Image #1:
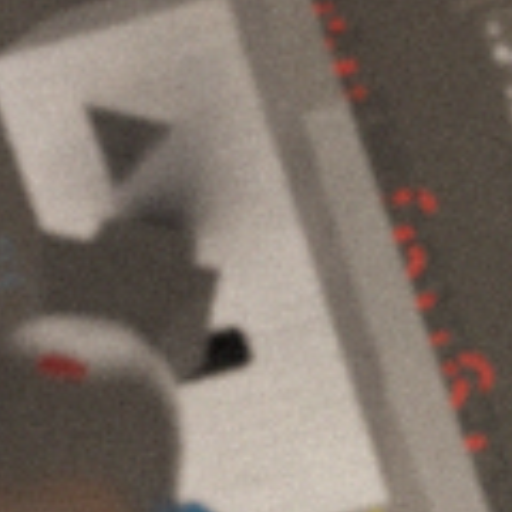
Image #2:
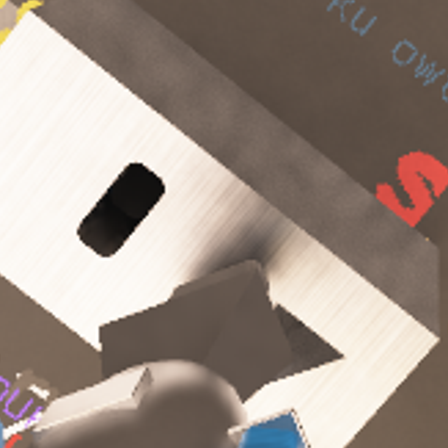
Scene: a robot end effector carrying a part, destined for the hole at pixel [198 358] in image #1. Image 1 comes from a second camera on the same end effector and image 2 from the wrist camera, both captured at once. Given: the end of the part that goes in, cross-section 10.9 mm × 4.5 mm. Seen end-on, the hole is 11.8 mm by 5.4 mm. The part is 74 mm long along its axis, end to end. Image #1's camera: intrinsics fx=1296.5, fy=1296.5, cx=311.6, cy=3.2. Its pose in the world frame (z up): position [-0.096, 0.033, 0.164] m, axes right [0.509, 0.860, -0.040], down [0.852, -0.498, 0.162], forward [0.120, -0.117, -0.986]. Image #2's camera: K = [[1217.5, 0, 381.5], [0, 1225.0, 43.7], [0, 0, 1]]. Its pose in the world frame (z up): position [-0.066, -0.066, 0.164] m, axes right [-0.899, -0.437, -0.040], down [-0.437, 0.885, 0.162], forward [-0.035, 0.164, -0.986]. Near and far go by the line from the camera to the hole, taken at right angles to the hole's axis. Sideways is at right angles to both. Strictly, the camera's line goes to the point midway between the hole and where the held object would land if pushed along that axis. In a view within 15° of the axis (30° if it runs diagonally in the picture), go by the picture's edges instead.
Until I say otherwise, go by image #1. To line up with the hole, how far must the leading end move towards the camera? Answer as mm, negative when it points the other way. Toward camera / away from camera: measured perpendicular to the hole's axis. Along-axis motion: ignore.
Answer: -10.9
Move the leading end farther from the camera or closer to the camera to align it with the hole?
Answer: farther
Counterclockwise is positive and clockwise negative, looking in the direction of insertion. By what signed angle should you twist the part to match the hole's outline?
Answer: +29°
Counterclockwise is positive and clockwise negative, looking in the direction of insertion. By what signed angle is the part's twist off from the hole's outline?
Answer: -29°
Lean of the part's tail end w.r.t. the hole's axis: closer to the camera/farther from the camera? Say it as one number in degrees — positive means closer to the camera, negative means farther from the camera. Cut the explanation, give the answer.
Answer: 0
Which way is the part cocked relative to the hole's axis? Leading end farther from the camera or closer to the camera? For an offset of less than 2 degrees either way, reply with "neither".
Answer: neither
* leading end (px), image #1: (147, 244)
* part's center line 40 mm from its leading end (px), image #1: (59, 428)
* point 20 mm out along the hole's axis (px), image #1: (171, 450)
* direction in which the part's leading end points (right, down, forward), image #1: [0.04, -0.16, 0.99]
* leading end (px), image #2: (221, 289)
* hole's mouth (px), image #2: (120, 210)
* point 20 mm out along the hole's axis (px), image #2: (69, 271)
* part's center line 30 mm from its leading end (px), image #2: (163, 412)
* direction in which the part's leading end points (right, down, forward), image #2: [0.04, -0.16, 0.99]
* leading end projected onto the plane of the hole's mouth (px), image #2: (224, 283)
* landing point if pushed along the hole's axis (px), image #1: (150, 238)
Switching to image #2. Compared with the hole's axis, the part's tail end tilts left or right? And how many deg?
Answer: 0 degrees
